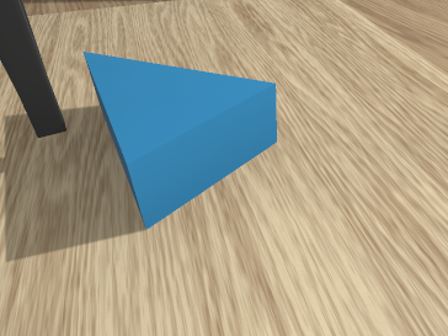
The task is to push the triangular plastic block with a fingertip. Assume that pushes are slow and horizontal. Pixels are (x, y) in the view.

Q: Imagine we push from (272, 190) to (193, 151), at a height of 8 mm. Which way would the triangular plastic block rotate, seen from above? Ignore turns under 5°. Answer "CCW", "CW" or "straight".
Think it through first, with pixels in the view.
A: In the view, it goes mostly left.
The center of mass is at (166, 122). Projected to the push's height, it's at (169, 137).
The push's line passes through the center of mass.
Pushing left, through the center of mass, slides it with almost no turn.
Answer: straight
